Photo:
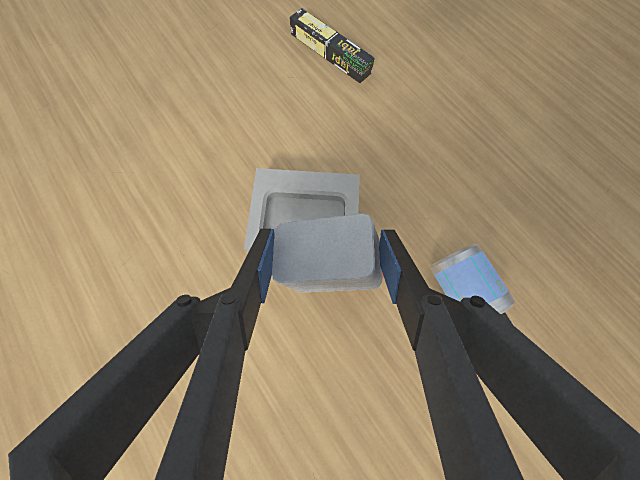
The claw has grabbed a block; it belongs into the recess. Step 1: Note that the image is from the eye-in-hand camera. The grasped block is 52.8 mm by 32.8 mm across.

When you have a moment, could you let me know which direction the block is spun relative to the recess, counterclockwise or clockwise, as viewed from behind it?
Counterclockwise

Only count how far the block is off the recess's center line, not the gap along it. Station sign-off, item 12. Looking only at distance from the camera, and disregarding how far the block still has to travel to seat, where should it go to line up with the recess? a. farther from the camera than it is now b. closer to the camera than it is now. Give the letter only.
a

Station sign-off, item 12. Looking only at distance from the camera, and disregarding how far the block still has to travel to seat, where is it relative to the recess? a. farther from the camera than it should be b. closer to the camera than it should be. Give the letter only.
b

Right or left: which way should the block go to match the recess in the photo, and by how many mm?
Left, 20 mm

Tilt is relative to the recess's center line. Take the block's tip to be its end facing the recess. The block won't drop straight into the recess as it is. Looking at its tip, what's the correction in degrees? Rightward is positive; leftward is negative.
-18°

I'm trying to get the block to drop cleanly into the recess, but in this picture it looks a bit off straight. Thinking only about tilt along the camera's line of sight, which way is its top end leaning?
Away from the camera
